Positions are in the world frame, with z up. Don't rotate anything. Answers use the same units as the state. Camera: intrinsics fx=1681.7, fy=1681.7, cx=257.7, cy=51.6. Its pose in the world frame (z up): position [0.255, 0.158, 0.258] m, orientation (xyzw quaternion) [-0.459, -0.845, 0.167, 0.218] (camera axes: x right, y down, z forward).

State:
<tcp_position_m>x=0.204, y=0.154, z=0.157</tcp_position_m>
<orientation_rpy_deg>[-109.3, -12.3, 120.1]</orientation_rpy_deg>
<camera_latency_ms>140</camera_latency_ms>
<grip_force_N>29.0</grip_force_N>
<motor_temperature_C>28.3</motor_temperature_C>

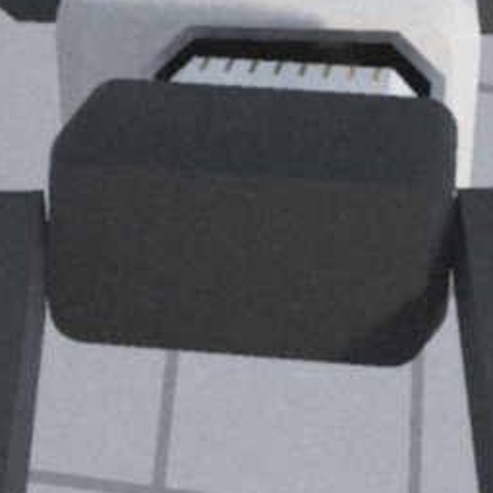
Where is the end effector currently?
x=0.204, y=0.154, z=0.157

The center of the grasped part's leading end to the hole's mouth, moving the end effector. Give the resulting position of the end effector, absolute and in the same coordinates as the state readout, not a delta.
x=0.200, y=0.153, z=0.155
